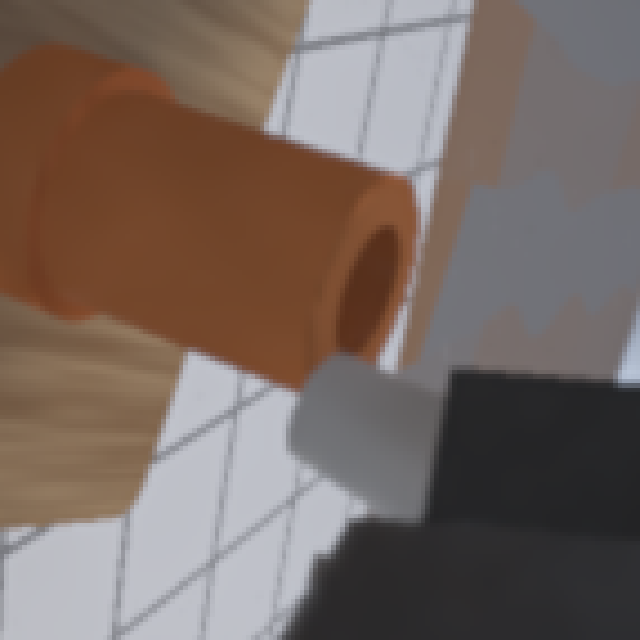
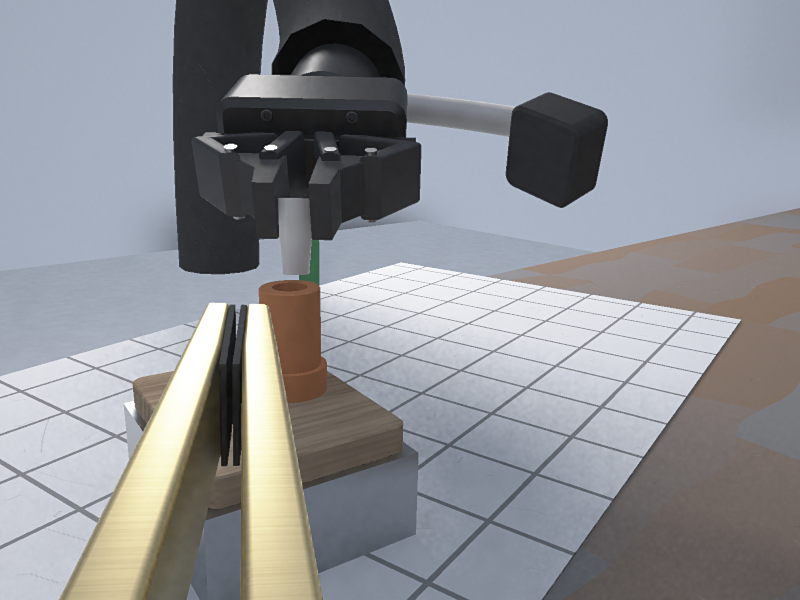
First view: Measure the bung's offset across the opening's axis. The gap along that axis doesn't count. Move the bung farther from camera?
Yes
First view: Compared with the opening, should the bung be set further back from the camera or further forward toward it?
Further back
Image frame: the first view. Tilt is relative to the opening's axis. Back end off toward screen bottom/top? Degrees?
Toward screen bottom, 6.0°
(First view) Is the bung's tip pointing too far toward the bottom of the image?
No
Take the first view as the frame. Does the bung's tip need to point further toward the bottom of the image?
Yes
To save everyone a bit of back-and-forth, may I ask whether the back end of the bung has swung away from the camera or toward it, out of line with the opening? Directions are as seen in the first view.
Toward
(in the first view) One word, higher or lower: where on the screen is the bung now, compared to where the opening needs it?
lower
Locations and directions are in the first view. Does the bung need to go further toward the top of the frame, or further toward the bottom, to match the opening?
Further toward the top
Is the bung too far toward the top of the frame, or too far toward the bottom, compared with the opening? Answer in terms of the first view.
Too far toward the bottom
